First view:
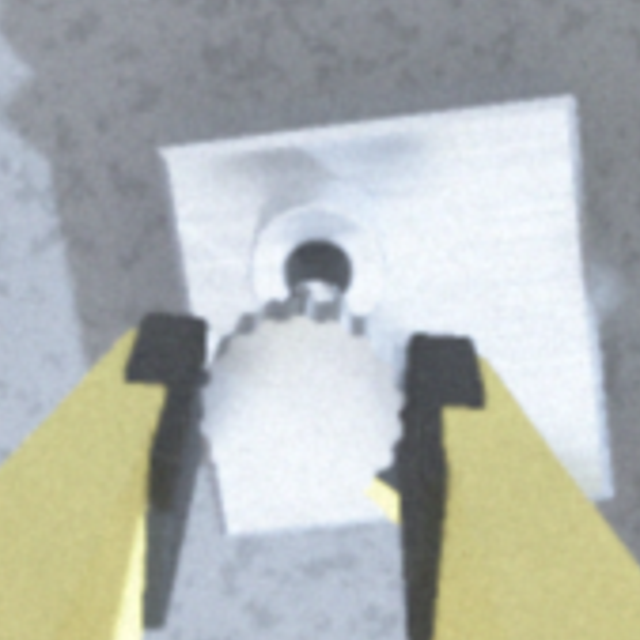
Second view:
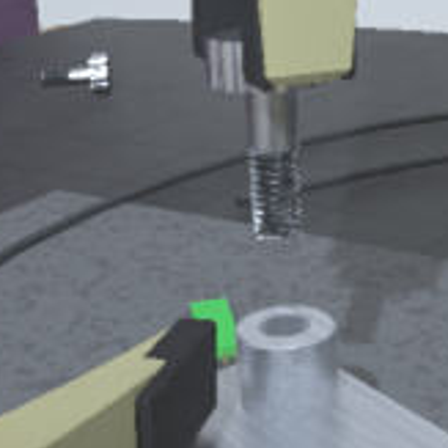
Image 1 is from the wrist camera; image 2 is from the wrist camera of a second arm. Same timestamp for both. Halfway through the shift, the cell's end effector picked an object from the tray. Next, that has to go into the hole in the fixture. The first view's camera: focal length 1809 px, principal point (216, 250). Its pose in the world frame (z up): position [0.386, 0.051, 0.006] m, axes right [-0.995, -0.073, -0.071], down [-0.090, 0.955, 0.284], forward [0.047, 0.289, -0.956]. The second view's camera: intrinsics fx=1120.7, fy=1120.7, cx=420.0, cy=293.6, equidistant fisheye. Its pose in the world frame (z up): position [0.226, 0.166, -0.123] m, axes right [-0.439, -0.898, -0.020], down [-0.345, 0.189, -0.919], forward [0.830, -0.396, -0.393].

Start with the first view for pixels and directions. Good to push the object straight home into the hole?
Yes. It's lined up and straight, so push it straight in.
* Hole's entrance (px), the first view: (317, 272)
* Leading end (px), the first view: (315, 314)
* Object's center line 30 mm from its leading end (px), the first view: (301, 407)
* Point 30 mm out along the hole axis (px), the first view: (312, 358)
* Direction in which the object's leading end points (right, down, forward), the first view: [0.10, -0.26, 0.96]
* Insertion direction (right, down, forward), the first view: [0.07, -0.28, 0.96]
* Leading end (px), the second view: (278, 233)
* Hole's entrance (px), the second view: (284, 325)
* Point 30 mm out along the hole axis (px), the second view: (272, 146)
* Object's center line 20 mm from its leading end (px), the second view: (271, 108)
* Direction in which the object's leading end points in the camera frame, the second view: [0.01, 0.93, 0.36]
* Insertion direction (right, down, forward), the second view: [0.02, 0.92, 0.39]
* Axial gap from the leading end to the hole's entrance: 15.9 mm
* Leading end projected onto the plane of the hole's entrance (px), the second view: (284, 325)
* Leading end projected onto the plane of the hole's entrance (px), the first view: (317, 272)
